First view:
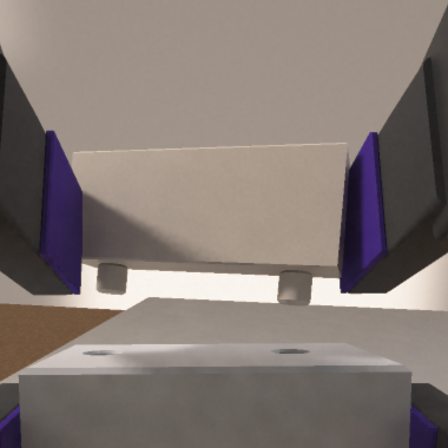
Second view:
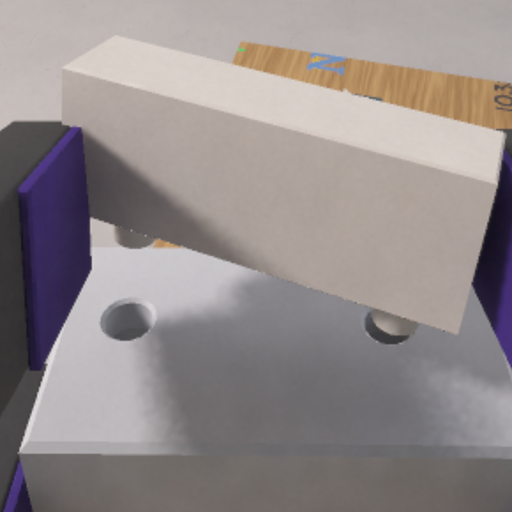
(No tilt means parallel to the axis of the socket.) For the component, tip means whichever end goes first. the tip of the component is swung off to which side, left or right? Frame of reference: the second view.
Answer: left
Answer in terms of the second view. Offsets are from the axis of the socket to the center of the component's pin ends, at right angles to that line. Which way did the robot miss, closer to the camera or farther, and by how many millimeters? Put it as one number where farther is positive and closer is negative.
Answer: -2.5 mm
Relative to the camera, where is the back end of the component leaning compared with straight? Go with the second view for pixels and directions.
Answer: Away from the camera
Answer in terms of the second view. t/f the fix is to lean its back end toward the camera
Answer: true
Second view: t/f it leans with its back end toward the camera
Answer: false
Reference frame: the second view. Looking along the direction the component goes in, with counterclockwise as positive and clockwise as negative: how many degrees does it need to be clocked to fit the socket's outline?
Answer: 19°
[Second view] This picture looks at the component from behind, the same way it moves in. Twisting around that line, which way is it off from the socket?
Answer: Clockwise.
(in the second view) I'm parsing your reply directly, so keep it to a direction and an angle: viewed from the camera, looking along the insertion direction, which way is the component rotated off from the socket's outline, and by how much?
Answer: clockwise 19°
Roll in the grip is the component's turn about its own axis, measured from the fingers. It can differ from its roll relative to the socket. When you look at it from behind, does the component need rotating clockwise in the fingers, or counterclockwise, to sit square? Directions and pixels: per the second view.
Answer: counterclockwise
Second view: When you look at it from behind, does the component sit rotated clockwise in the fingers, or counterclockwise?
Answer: clockwise
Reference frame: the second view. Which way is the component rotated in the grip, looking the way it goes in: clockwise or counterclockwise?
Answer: clockwise
